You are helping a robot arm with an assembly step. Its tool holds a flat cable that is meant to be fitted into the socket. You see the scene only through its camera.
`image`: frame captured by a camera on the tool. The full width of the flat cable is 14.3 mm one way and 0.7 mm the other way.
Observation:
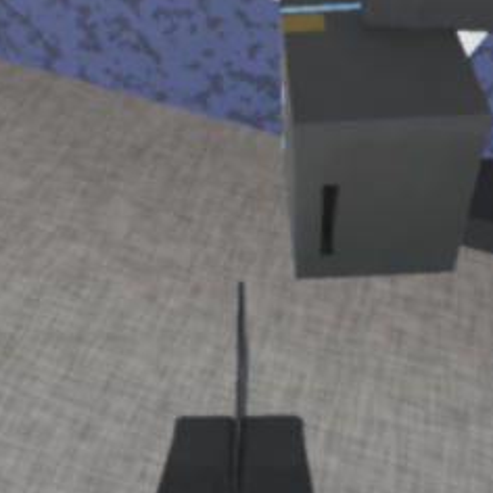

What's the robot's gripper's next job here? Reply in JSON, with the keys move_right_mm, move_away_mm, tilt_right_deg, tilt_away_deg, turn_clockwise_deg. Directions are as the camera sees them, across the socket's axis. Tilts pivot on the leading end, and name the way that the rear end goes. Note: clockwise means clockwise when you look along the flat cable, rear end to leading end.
{"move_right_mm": 13.7, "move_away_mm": -11.9, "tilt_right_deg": 2, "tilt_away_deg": 5, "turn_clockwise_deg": 0}
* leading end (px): [243, 312]
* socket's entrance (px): [329, 223]
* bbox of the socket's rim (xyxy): [321, 185, 338, 257]
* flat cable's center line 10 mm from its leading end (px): [242, 370]
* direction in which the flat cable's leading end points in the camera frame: [0.03, -0.62, 0.78]
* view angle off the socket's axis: 50 degrees
